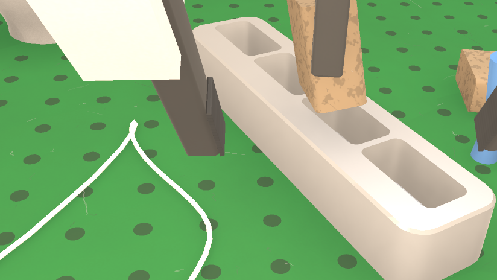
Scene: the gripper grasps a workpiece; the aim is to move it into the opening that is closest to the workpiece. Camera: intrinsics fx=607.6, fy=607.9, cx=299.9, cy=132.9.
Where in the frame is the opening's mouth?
x=344, y=115

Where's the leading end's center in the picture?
x=330, y=91

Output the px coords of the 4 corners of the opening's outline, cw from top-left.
x=298, y=99, x=337, y=89, x=394, y=132, x=353, y=146

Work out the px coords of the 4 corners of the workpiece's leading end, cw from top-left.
x=297, y=80, x=342, y=71, x=368, y=104, x=316, y=114

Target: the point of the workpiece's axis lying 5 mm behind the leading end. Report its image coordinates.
x=329, y=80

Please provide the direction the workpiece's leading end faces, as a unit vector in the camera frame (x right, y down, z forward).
[0.14, 0.90, 0.42]

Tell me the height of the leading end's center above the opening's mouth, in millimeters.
17.3 mm

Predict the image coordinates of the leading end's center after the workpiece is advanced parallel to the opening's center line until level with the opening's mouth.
x=327, y=125

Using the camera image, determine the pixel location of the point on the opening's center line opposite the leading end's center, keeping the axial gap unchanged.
x=348, y=82

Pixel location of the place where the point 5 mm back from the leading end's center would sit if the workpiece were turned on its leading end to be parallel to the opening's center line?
x=331, y=81

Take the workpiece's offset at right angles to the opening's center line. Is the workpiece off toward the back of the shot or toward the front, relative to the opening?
Toward the front

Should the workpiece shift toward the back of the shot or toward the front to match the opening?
Toward the back

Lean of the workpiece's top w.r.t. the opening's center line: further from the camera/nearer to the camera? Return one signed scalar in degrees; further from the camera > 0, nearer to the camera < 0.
7

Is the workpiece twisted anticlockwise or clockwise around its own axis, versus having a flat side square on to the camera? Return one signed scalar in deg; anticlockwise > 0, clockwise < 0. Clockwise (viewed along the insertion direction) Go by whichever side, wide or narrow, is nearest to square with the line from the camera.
10

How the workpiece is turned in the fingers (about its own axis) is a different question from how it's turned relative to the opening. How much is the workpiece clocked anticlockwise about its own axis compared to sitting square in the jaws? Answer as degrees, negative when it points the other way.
13

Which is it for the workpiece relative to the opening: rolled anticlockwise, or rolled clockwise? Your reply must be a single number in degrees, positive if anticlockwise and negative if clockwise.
-21

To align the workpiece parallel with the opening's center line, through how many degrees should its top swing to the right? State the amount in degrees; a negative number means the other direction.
12

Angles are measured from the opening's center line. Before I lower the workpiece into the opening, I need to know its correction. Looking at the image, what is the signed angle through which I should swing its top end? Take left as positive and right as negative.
-12°
